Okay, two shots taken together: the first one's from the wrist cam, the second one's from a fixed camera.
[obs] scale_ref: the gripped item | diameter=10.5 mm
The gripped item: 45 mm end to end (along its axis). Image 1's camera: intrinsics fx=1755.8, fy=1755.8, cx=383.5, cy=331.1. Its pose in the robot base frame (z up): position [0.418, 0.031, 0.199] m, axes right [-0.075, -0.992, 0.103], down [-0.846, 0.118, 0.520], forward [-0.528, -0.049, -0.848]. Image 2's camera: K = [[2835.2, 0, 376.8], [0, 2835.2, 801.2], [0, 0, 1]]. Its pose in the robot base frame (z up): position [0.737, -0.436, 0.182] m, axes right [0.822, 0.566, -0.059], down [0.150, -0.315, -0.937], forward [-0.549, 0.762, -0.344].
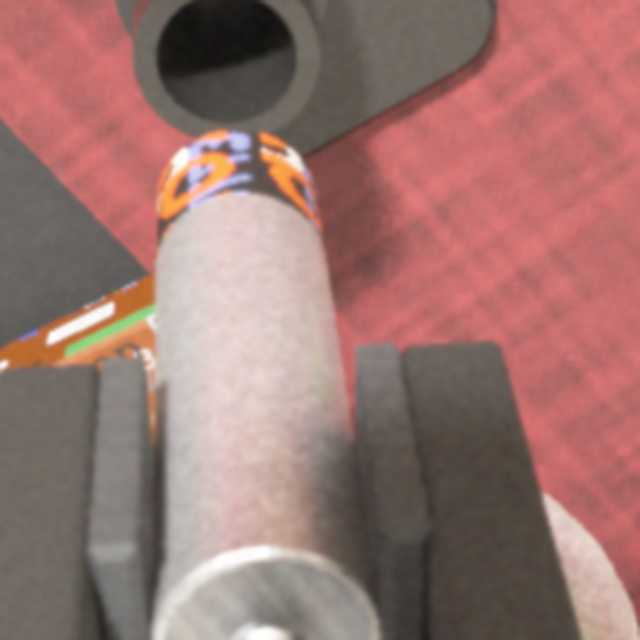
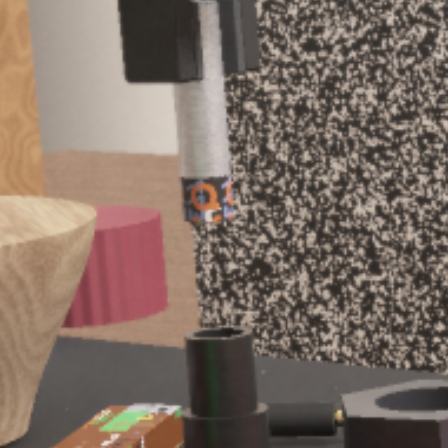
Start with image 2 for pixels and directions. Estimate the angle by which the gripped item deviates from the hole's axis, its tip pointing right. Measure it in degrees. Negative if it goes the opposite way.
0
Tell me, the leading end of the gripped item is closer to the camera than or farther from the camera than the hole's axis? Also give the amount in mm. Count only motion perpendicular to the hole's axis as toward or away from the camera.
0 mm
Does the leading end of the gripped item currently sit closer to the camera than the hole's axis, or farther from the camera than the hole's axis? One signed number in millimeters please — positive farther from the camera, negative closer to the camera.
0
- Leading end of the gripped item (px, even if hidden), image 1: (236, 200)
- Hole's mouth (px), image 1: (226, 58)
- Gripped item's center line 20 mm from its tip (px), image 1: (248, 361)
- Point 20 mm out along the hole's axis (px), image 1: (234, 172)
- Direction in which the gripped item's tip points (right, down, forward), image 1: [-0.10, -0.52, 0.85]
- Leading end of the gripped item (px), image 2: (209, 219)
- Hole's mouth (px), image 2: (218, 333)
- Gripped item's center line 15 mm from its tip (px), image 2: (203, 147)
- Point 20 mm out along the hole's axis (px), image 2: (211, 238)
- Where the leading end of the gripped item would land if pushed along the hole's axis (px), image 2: (217, 333)
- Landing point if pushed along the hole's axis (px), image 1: (226, 60)
